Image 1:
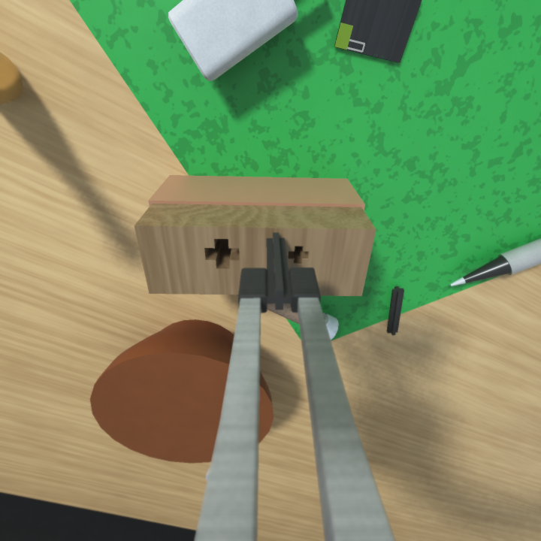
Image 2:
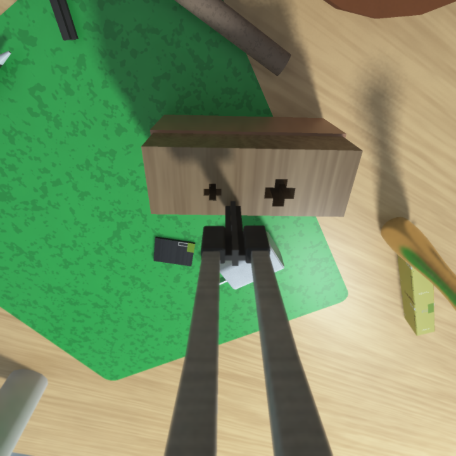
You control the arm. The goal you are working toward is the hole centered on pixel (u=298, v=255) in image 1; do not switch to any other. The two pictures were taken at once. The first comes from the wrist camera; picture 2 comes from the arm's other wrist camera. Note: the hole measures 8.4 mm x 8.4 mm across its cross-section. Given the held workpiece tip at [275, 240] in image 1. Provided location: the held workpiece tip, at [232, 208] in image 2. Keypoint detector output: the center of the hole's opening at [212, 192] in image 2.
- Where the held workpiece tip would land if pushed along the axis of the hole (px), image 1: [275, 238]
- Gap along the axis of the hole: 1.5 mm
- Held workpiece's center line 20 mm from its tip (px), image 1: [277, 267]
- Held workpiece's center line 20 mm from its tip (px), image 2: [233, 230]
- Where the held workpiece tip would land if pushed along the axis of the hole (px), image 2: [232, 206]

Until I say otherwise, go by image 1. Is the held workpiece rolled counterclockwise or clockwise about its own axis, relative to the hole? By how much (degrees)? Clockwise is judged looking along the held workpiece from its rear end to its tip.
Counterclockwise, 1.5°

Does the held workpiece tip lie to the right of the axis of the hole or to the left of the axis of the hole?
Left

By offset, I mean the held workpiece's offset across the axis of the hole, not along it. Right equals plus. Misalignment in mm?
-8.6 mm
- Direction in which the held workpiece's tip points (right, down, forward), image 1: [-0.02, -0.55, 0.84]
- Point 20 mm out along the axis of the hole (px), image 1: [302, 282]

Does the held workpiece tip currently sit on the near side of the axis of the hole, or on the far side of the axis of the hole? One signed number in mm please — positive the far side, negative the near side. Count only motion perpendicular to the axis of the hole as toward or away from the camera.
-8.9

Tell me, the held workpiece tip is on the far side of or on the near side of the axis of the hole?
Near side
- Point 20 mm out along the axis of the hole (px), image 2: [210, 213]

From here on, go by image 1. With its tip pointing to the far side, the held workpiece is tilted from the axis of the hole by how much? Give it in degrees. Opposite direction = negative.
-0.5
